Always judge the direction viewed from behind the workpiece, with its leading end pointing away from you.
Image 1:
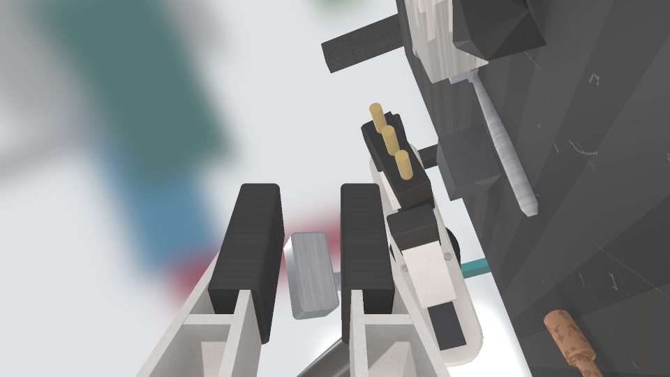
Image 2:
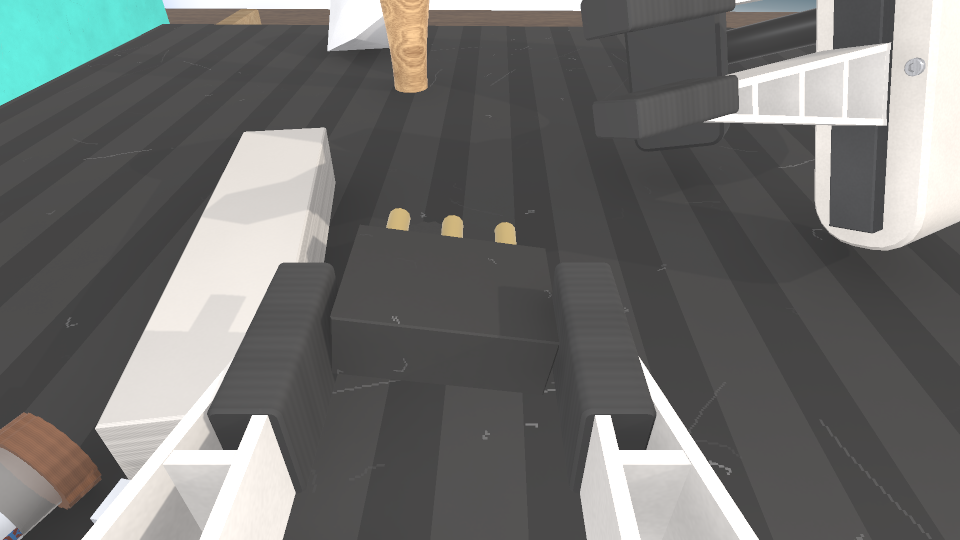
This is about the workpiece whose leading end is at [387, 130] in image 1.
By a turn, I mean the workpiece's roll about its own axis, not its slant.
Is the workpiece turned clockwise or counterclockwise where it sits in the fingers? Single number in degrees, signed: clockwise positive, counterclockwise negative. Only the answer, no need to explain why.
9
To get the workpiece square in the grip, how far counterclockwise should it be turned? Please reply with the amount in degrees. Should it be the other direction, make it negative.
9
